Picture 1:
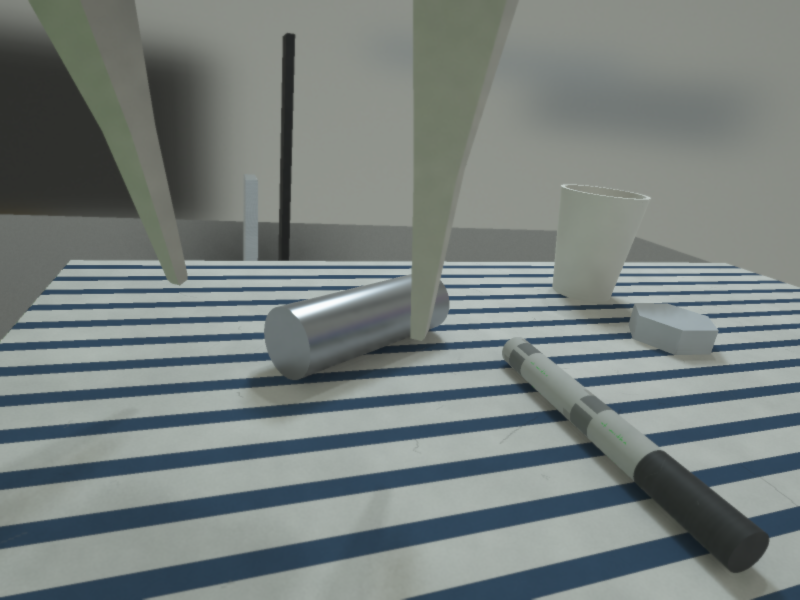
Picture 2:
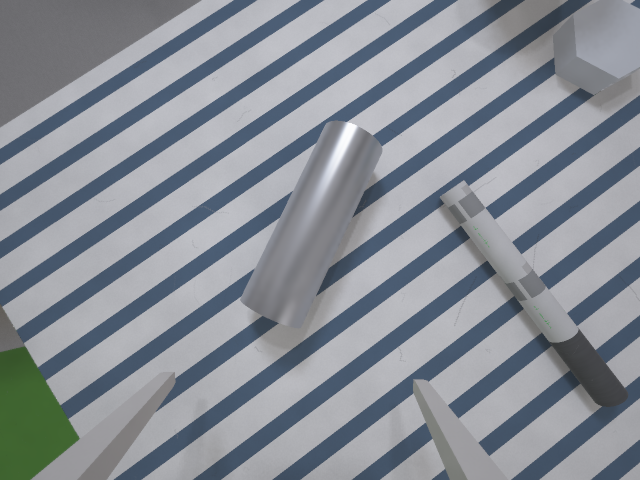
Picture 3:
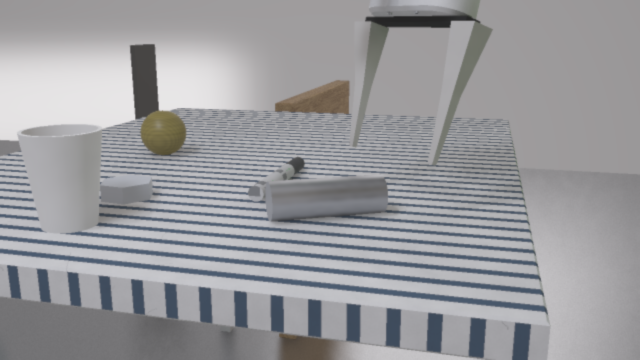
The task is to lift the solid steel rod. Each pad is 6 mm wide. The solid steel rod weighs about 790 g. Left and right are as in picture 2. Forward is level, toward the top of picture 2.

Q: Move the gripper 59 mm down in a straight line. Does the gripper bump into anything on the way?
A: Yes
